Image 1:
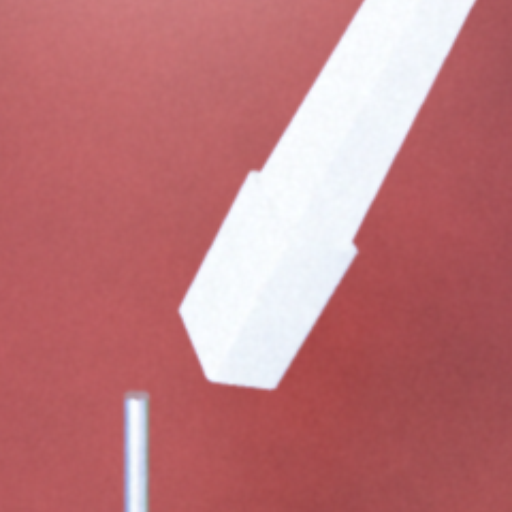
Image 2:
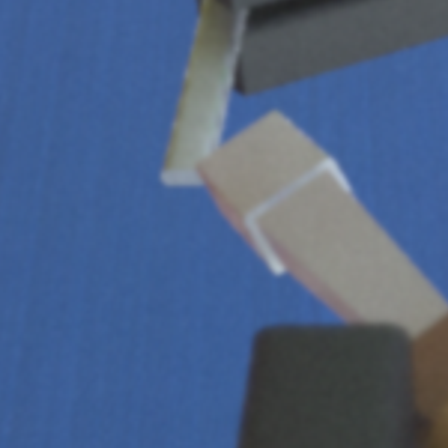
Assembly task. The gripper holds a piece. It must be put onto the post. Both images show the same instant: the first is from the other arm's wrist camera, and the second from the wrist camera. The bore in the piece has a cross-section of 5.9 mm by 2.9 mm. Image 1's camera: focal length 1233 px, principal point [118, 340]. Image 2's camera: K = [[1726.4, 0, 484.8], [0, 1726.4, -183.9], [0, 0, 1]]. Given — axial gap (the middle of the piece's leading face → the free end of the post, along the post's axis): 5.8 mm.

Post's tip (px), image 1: [136, 395]
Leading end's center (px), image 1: [225, 349]
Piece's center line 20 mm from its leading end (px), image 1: [324, 172]
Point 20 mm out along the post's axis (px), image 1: [137, 194]
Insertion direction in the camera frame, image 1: [0.00, 0.99, 0.13]
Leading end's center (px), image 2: [249, 162]
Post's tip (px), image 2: [186, 177]
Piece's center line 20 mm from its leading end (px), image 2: [319, 230]
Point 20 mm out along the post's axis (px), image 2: [153, 324]
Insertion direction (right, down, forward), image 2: [0.02, -0.55, 0.83]
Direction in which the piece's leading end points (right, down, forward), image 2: [-0.44, -0.14, 0.89]
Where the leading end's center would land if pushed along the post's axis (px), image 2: [257, 123]
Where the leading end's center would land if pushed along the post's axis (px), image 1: [224, 411]
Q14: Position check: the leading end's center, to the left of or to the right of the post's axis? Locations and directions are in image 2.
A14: Right
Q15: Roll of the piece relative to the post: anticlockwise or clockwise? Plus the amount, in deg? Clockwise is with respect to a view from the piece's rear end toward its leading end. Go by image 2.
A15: 20 degrees anticlockwise
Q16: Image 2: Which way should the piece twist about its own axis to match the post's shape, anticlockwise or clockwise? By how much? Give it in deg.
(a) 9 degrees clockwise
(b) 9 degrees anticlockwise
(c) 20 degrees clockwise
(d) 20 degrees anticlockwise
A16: c
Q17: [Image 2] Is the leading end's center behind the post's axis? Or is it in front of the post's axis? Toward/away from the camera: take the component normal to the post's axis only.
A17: In front
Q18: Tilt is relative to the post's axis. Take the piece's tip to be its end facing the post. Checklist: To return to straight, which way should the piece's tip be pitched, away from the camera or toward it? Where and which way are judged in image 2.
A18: The tip should be pitched 30° toward the camera.
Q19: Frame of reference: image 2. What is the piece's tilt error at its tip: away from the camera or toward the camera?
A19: The tip is off by 30° away from the camera.
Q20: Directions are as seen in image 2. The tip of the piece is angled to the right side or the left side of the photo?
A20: It is angled to the left side.
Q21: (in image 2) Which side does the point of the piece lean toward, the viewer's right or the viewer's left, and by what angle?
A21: The viewer's left, 21°
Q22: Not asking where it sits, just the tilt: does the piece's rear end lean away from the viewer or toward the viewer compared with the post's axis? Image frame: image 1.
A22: Toward
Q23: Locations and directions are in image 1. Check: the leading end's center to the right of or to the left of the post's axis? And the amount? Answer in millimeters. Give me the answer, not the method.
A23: 8.5 mm right
